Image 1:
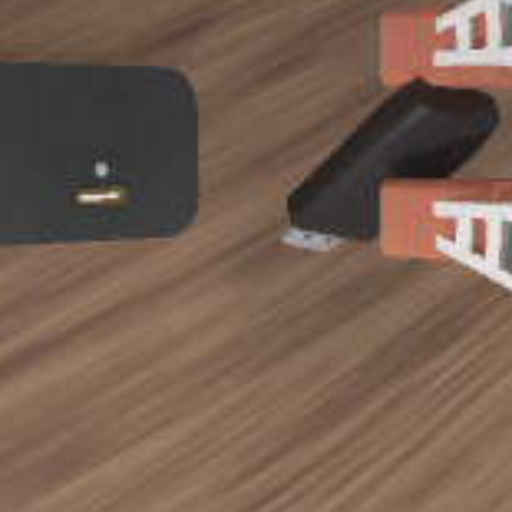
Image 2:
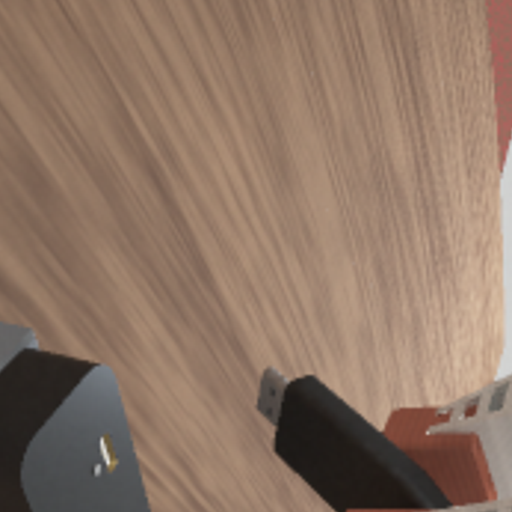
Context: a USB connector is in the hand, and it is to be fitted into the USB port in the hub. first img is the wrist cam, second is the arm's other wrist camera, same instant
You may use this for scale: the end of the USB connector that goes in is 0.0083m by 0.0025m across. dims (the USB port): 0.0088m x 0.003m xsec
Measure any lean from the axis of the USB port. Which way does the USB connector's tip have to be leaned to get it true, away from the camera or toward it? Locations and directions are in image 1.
Toward

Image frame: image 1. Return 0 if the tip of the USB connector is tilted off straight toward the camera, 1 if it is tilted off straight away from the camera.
1

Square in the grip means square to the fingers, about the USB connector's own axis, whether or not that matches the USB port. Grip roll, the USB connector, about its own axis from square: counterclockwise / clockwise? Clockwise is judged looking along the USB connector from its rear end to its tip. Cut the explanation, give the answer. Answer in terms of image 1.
clockwise

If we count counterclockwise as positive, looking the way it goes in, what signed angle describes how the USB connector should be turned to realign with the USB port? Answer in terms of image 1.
14°

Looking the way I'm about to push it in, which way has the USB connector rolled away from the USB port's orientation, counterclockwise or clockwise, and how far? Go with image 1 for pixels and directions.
Clockwise, 14°.

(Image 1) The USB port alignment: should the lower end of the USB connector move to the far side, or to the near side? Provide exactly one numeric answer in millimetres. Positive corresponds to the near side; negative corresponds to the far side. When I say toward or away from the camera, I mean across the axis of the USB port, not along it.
19.1

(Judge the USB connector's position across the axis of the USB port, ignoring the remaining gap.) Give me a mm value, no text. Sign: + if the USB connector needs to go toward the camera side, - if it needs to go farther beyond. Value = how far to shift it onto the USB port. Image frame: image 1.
19.1

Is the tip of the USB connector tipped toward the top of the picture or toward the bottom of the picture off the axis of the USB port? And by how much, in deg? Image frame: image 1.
down, 28 deg

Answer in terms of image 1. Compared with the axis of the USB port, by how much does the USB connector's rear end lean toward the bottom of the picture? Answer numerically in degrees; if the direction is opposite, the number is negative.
-28
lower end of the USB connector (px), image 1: [305, 240]
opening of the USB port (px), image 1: [101, 196]
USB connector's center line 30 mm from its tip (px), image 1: [424, 134]
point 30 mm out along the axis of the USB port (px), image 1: [196, 201]
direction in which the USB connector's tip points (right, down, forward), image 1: [-0.35, 0.51, 0.78]
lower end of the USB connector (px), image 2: [264, 388]
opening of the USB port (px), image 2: [108, 452]
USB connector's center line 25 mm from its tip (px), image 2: [371, 485]
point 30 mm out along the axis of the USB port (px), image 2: [259, 498]
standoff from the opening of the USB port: 29.5 mm
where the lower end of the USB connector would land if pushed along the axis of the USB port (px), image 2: [106, 350]
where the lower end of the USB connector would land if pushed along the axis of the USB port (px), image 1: [201, 231]
